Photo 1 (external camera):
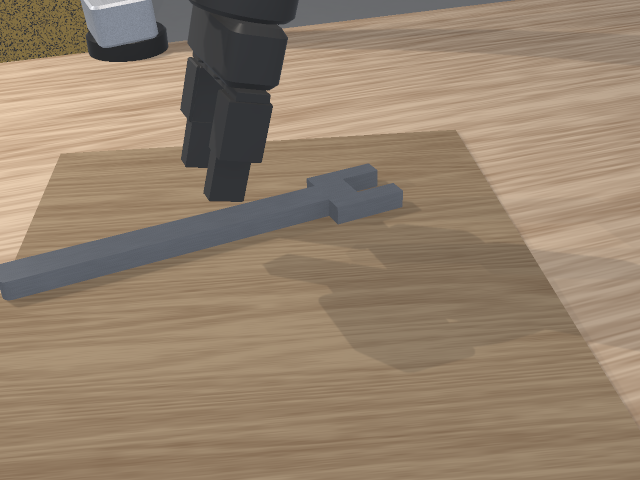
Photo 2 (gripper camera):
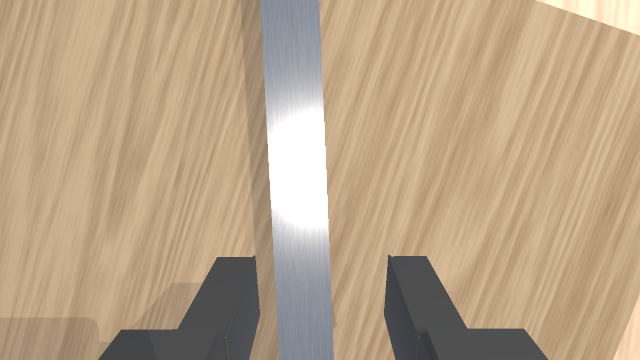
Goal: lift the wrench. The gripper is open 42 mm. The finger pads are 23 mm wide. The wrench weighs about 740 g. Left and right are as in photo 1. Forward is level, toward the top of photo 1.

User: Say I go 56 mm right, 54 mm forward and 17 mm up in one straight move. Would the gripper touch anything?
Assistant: No
